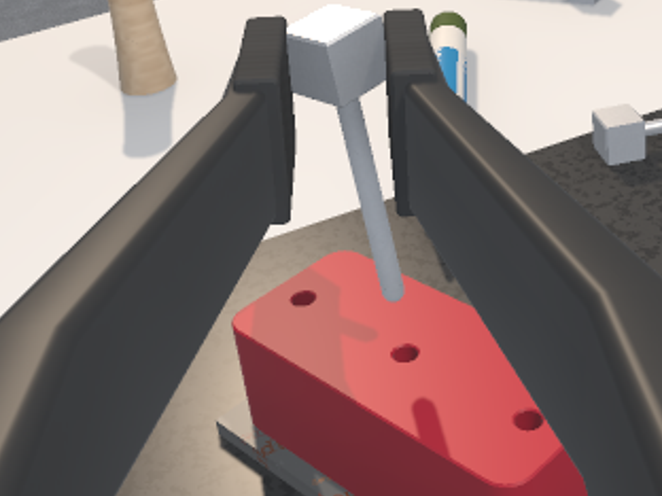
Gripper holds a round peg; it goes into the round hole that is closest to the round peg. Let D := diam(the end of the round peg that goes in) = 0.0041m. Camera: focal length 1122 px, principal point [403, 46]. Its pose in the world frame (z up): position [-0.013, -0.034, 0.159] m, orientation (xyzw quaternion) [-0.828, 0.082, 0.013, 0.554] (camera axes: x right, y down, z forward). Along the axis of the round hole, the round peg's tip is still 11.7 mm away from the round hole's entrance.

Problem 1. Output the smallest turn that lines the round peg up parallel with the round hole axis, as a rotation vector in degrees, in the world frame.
[-1, 5, 0]
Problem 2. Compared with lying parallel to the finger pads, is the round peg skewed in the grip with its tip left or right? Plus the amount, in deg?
Right, 9 degrees
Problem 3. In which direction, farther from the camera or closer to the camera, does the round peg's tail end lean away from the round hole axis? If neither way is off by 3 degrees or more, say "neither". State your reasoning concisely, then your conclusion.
If it were straight, the round peg would be seen about 55° from end-on
It's seen about 53° from end-on
Its tail end leans 55 - 53 = 2° closer to the camera, so its tip points farther from the camera
So: neither
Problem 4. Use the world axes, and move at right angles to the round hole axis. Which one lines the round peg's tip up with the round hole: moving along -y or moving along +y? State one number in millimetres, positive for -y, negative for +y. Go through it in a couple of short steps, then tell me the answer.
Move right ≈ 0.4 mm, along [1.00, -0.04, 0.00]
Move farther from the camera ≈ -0.4 mm, along [0.04, 1.00, 0.00]
y: 0.4 × -0.04 + -0.4 × 1.0 = -0.4 mm
So: 0.4
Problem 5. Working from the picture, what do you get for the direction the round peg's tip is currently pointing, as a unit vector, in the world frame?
[0.08, 0.02, -1.00]
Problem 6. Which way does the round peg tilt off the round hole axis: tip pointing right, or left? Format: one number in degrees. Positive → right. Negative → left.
5
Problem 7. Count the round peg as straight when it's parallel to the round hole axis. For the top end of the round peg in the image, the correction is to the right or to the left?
right
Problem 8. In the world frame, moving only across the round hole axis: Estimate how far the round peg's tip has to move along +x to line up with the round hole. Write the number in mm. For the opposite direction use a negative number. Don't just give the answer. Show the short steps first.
Move right ≈ 0.4 mm, along [1.00, -0.04, 0.00]
Move farther from the camera ≈ -0.4 mm, along [0.04, 1.00, 0.00]
x: 0.4 × 1.0 + -0.4 × 0.04 = 0.4 mm
So: 0.4
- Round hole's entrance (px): [405, 353]
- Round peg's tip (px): [395, 299]
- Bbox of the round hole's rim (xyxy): [392, 344, 417, 361]
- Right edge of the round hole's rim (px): [418, 351]
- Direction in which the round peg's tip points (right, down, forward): [0.19, 0.89, 0.41]
